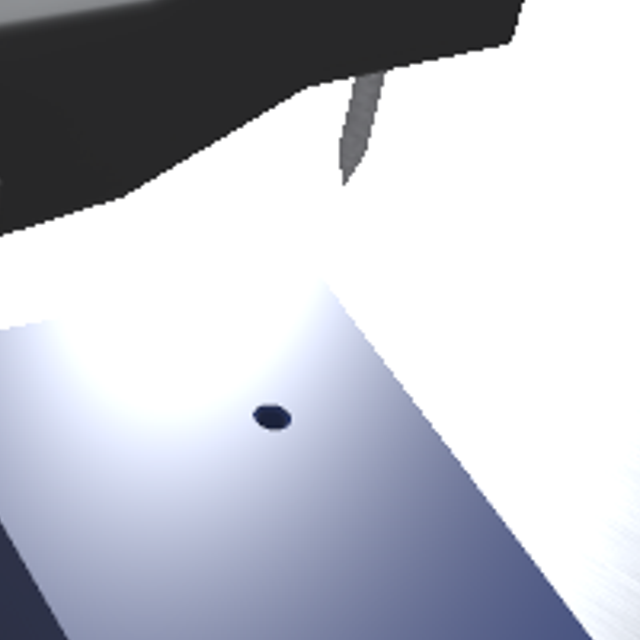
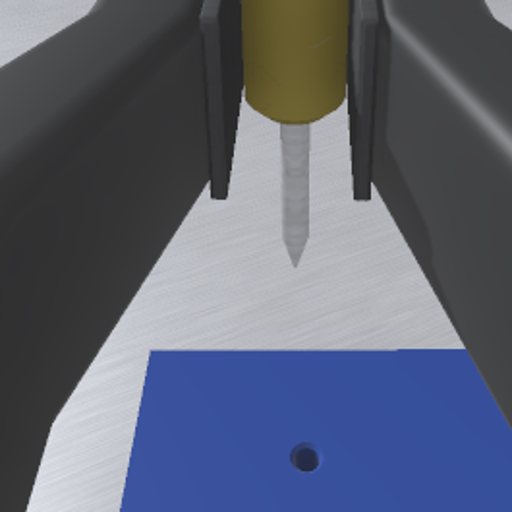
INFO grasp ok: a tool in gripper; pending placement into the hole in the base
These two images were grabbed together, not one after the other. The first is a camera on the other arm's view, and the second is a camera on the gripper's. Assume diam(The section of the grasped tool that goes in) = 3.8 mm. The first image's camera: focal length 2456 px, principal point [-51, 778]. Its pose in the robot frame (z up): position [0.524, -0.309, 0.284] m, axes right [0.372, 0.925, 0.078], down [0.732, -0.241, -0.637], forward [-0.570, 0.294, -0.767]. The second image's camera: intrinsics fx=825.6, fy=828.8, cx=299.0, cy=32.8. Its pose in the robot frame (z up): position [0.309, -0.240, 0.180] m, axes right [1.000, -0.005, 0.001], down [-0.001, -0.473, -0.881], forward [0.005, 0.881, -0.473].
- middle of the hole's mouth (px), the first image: [272, 417]
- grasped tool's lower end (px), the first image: [343, 185]
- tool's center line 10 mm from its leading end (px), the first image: [359, 119]
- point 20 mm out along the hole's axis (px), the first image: [299, 303]
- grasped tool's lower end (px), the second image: [295, 266]
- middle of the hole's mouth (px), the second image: [306, 457]
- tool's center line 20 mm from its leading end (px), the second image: [295, 150]
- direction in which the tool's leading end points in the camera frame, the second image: [0.00, 0.88, 0.47]
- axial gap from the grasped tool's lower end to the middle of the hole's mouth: 36.8 mm
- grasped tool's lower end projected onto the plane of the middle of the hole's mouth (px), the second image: [295, 436]
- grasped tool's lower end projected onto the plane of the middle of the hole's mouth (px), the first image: [290, 403]
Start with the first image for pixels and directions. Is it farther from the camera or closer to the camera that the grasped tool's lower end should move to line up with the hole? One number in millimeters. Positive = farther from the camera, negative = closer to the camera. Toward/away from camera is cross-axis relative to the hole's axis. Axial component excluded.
-3.6
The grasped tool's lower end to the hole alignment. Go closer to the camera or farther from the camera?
closer
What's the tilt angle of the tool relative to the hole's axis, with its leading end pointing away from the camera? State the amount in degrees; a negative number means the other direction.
0
